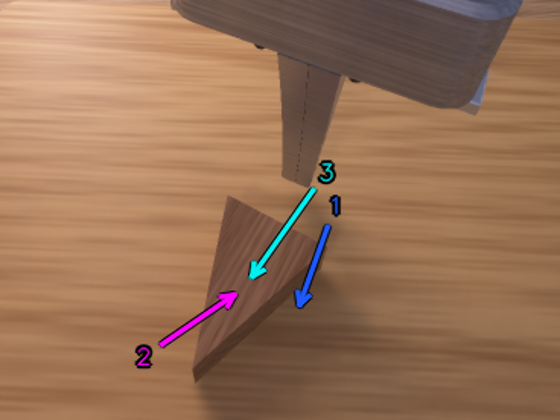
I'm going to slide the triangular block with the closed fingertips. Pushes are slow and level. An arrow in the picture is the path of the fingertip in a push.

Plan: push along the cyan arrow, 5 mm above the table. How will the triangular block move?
It slides along with almost no turn.
